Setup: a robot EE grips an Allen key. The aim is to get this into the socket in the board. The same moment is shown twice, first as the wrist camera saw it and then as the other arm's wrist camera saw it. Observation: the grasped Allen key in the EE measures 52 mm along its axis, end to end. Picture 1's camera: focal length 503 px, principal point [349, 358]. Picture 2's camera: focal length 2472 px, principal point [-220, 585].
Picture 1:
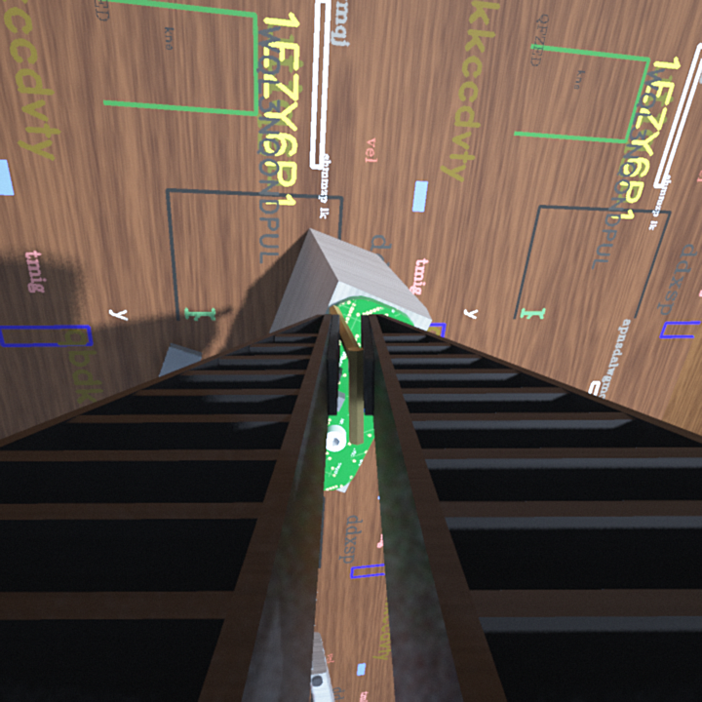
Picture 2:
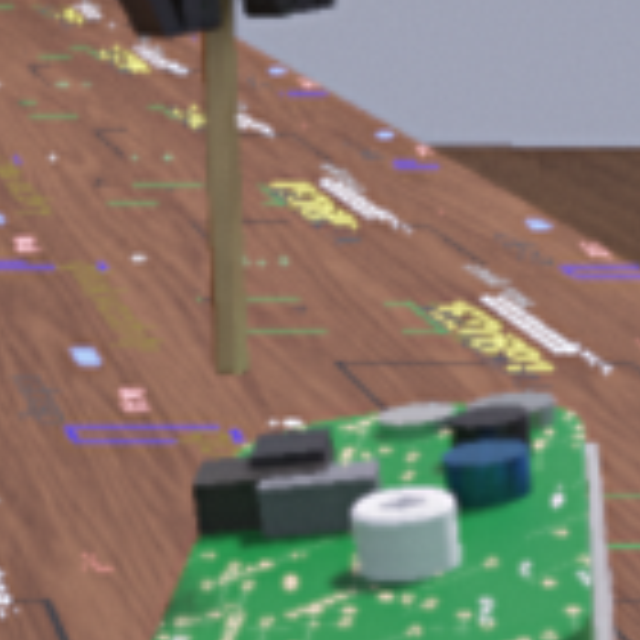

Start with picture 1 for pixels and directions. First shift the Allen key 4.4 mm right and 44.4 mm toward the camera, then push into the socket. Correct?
Not yet. That move goes the wrong way. Swing the Allen key's rear end 7 degrees left and 7 degrees away from the camera, pivoting on its tip. Twist it 23 degrees clockwise, as seen from its rear end. Move the Allen key 4.4 mm right and 44.4 mm away from the camera. Then slide it straight in.

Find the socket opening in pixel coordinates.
[334, 442]

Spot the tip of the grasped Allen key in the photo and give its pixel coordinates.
[333, 310]

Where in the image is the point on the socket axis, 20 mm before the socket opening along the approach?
[331, 478]

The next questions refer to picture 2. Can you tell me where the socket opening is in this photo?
[401, 502]

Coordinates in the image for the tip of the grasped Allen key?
[231, 373]

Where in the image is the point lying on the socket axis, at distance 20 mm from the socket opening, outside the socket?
[368, 232]

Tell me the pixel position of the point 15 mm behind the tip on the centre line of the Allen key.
[224, 204]

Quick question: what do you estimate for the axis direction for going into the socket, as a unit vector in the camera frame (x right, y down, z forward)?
[0.19, 0.94, 0.27]

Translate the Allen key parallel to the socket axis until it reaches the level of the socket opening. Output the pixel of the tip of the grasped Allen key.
[233, 390]

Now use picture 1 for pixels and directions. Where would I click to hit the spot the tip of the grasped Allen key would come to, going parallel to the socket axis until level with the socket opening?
[333, 308]
